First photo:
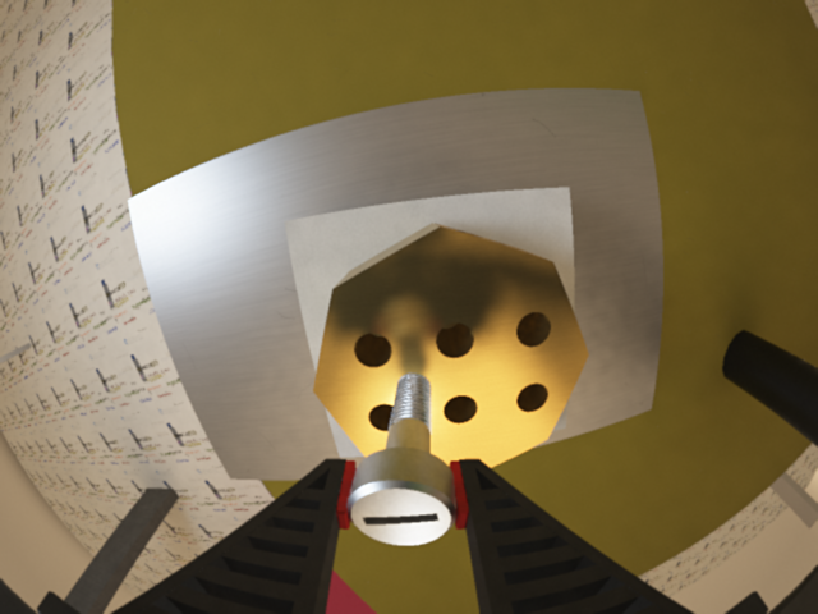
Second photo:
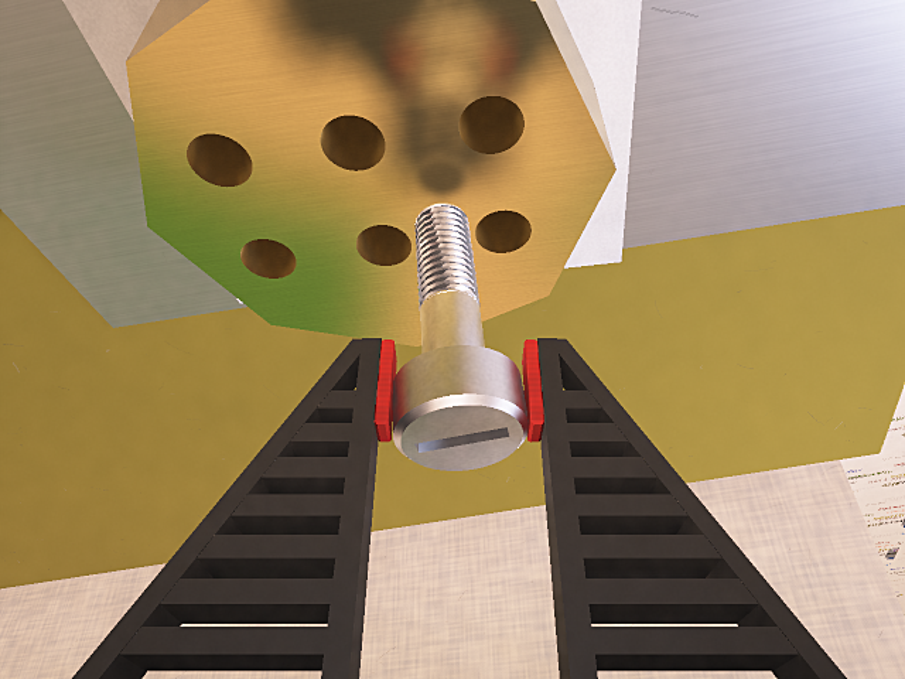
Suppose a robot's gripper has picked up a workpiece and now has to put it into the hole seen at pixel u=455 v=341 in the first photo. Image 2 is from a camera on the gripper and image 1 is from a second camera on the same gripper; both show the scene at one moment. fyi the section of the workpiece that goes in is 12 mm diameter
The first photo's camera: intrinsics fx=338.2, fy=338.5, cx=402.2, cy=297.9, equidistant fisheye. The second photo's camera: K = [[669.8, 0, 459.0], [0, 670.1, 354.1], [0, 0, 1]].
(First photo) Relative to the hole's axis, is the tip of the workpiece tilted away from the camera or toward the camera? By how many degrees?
1° toward
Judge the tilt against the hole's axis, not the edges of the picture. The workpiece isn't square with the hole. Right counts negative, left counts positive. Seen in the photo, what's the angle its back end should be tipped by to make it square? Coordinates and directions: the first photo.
-4°
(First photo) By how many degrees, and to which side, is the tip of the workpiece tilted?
4° to the right
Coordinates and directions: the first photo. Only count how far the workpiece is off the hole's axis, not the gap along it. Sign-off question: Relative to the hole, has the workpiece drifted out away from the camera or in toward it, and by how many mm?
Out away from the camera, 11.0 mm
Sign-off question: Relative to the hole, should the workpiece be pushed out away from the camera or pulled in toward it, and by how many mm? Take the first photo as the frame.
In toward the camera, 11.0 mm
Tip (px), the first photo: (414, 386)
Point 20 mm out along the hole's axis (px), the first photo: (463, 366)
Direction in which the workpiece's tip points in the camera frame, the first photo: [0.08, -0.27, 0.96]
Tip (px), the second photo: (441, 223)
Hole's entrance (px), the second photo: (383, 246)
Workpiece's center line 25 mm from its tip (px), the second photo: (449, 306)
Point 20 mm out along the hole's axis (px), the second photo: (379, 308)
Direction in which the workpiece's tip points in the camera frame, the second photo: [-0.08, -0.77, 0.63]
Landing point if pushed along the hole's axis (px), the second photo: (441, 200)
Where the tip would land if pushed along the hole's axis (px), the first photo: (413, 376)
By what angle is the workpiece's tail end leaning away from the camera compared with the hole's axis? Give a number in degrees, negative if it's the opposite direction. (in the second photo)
-1
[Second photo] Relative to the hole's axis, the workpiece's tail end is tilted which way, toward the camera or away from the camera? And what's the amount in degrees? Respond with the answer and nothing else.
1° toward
